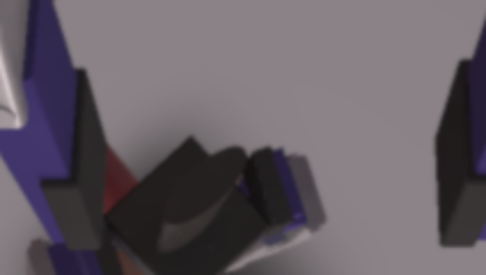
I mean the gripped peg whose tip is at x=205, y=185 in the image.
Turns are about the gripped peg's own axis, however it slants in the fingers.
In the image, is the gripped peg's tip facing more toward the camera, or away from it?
toward
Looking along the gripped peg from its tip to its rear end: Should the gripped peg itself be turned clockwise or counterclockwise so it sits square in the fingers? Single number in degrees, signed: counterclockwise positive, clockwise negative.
-24
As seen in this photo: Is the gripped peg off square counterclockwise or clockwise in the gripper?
counterclockwise
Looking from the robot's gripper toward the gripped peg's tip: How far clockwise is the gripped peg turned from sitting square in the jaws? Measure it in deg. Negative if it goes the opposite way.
24
